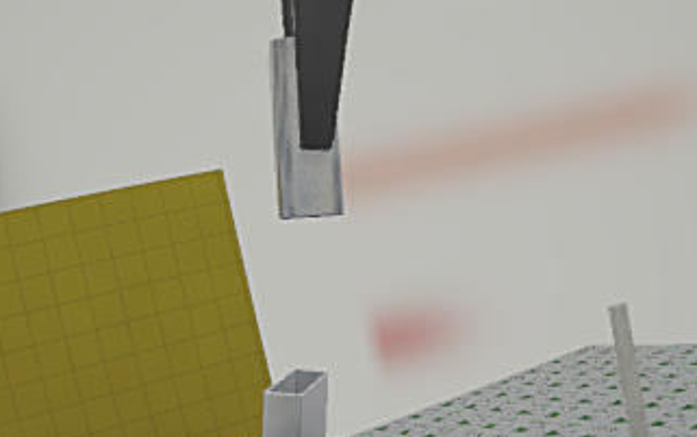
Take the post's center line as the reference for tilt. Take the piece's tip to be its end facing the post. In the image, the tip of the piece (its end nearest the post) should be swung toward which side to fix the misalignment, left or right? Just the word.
left
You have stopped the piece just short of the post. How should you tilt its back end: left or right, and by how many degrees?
Right, 6°
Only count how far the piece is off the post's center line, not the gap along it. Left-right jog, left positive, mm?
1 mm
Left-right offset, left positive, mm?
-1 mm
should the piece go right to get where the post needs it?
no
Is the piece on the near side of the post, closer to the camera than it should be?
No
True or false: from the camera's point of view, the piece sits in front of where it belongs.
False
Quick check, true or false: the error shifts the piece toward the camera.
False
